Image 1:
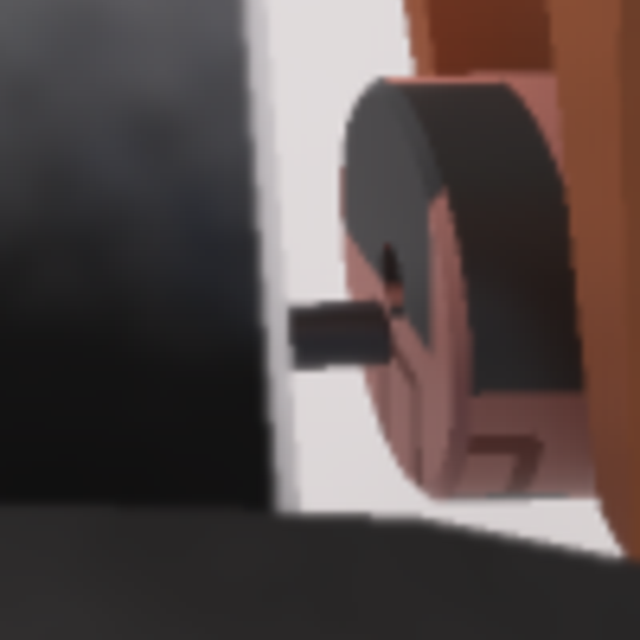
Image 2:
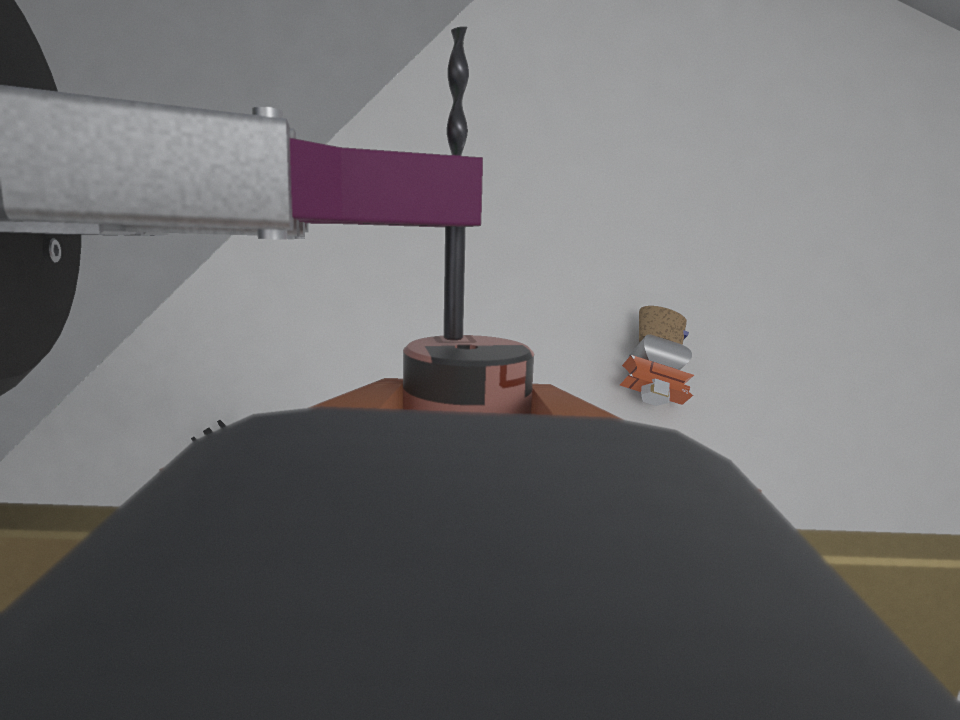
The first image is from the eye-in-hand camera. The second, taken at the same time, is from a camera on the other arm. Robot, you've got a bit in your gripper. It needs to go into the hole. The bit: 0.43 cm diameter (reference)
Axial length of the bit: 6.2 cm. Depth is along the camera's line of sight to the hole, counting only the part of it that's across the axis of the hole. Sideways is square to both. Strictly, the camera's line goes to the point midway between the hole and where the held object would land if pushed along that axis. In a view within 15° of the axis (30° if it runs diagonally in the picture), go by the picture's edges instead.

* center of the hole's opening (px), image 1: (392, 282)
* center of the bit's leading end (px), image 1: (386, 331)
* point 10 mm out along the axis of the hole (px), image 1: (252, 285)
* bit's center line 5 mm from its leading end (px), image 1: (315, 336)
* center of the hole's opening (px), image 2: (466, 346)
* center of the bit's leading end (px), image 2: (453, 339)
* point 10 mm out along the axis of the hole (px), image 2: (467, 300)
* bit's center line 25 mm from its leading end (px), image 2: (455, 221)
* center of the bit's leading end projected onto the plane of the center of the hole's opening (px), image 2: (453, 344)
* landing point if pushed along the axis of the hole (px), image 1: (403, 331)

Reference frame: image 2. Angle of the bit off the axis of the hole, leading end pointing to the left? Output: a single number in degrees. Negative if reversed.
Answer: -0.3

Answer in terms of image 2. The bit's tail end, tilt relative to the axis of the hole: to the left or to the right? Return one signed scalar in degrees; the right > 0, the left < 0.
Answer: -0.3

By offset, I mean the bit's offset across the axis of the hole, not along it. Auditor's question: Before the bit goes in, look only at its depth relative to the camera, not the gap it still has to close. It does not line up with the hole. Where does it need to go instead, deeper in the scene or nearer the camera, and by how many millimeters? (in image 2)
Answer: Nearer the camera, 2 mm

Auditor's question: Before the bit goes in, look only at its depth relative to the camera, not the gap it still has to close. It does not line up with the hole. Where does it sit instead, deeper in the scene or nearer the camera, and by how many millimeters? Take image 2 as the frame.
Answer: Deeper in the scene, 2 mm

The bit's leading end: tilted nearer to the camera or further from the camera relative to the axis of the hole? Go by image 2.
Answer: nearer

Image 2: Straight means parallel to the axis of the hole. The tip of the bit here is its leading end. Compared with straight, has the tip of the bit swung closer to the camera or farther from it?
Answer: closer
